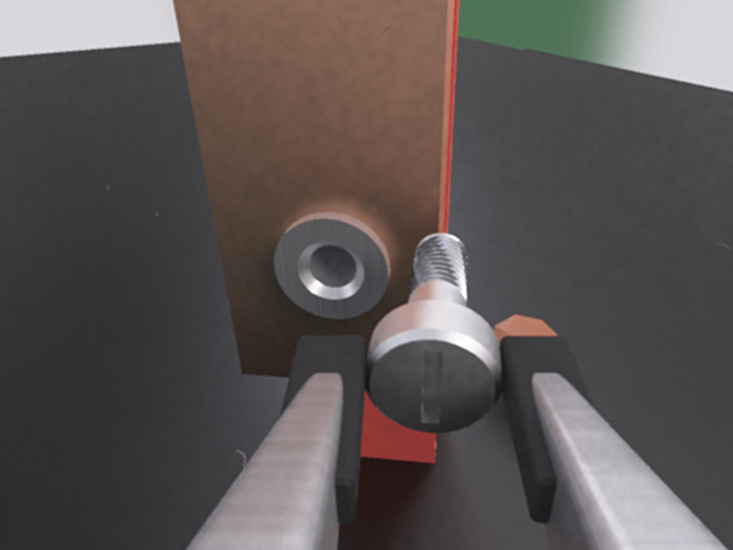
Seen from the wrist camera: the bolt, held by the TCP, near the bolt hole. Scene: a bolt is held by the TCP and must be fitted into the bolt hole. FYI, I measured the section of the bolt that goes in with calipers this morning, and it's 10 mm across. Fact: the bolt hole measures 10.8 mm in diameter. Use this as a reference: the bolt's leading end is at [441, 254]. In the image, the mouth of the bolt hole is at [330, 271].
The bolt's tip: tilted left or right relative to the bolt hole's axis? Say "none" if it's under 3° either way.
none
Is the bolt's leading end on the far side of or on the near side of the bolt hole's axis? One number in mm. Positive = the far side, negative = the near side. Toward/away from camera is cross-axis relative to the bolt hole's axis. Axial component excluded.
-16
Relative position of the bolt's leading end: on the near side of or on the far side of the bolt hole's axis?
near side
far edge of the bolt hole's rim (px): [326, 291]
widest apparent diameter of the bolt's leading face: 50 px
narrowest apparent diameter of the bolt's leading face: 43 px
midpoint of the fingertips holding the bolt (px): [432, 354]
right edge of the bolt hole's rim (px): [354, 277]
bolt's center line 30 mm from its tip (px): [433, 356]
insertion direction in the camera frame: [0.11, -0.51, 0.85]
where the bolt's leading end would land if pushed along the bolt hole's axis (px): [443, 234]
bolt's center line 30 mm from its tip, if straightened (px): [431, 354]
